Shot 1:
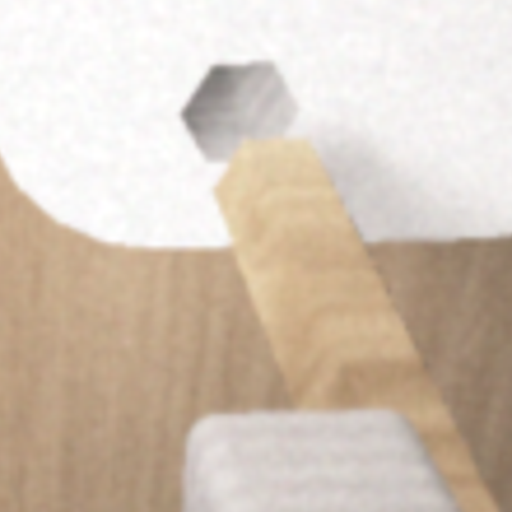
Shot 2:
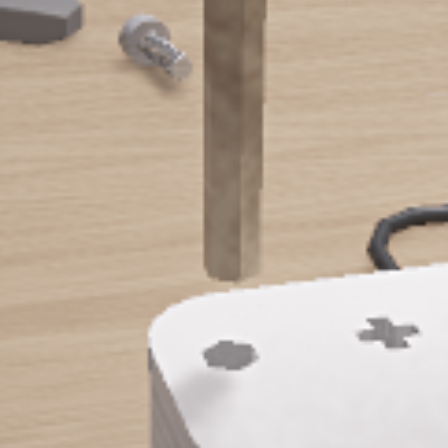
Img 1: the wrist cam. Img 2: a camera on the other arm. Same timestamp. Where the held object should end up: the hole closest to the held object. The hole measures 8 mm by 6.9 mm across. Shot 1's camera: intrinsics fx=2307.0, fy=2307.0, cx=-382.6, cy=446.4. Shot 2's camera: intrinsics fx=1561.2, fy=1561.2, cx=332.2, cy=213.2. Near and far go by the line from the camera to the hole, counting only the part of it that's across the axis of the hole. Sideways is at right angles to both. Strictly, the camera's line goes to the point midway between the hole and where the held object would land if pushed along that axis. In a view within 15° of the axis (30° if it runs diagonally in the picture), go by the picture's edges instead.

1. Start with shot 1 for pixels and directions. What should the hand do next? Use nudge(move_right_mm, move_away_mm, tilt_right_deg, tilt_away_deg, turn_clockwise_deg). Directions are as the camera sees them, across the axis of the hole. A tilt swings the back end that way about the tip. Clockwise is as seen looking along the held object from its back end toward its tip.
nudge(0.1, 0.0, 0, 0, 0)
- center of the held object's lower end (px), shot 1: (272, 187)
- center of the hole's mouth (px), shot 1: (239, 112)
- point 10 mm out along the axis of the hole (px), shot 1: (266, 171)
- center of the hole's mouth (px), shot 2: (230, 355)
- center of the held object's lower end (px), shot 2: (231, 269)
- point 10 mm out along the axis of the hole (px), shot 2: (231, 287)
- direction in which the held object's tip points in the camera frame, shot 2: [-0.04, 0.90, 0.44]
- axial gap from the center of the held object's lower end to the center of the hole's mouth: 12.5 mm
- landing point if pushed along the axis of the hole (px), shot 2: (230, 355)
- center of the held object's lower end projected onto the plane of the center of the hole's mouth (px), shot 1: (238, 112)
